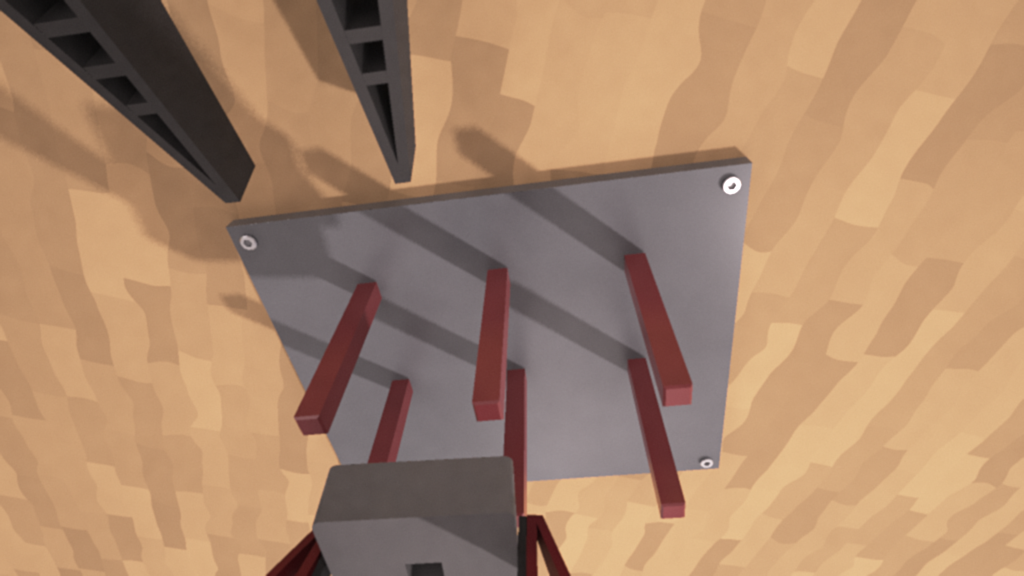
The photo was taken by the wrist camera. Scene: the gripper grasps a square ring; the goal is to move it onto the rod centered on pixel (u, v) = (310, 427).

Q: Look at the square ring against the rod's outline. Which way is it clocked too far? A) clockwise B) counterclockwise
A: A
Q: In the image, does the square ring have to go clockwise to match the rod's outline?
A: No.
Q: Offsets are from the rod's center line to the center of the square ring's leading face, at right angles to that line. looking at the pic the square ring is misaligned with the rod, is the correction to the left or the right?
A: to the left
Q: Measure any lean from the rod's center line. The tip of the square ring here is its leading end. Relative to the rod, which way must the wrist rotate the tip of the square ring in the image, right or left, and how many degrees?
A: Right, 3 degrees
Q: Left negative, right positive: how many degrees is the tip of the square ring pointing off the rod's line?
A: -3°
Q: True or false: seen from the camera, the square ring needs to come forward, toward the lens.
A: True
